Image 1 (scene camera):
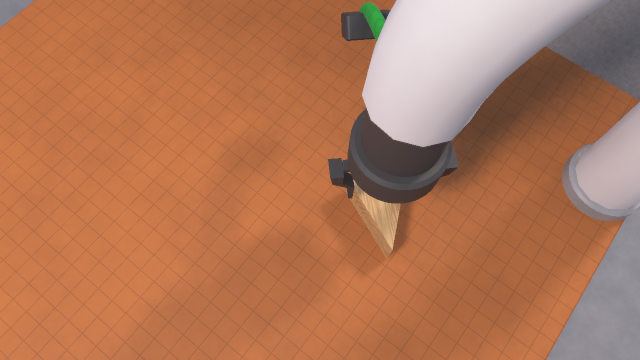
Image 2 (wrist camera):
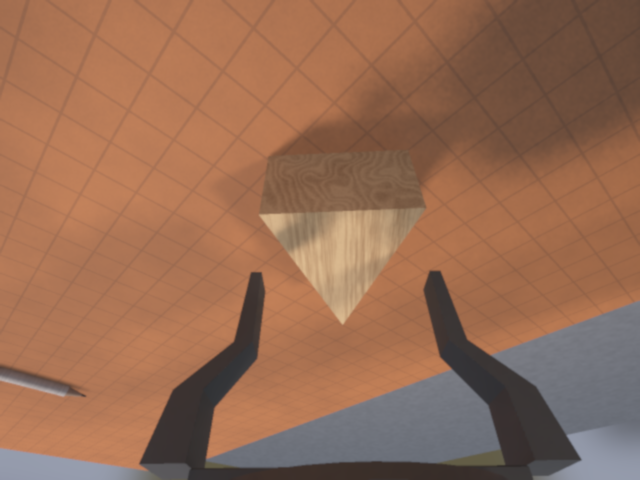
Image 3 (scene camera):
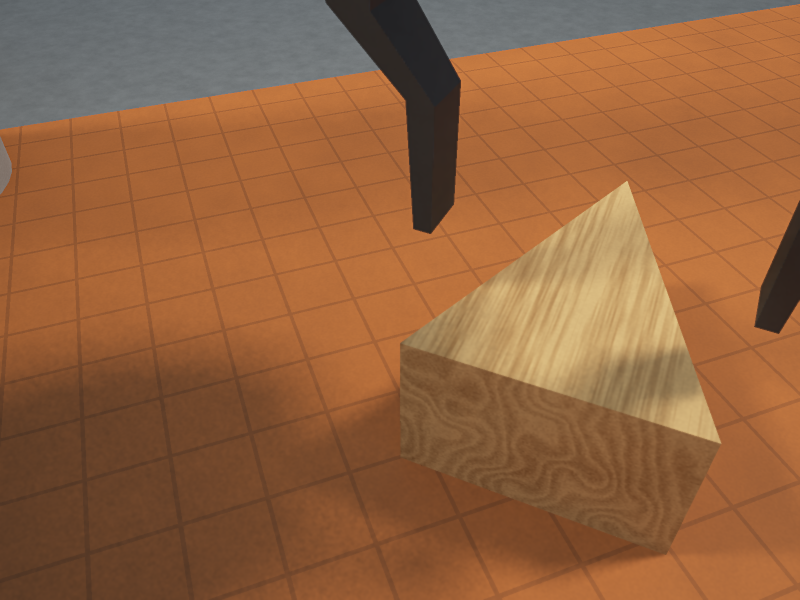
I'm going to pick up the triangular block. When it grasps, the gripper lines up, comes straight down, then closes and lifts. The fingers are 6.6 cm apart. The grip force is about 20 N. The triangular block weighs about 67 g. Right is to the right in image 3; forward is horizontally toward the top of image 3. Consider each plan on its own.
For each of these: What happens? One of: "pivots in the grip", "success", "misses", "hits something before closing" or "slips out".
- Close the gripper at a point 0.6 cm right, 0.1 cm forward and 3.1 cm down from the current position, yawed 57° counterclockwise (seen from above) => hits something before closing
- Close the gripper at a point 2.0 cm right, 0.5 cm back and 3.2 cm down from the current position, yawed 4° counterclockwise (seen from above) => hits something before closing
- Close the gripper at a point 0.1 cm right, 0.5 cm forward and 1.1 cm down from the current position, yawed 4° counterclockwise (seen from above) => misses
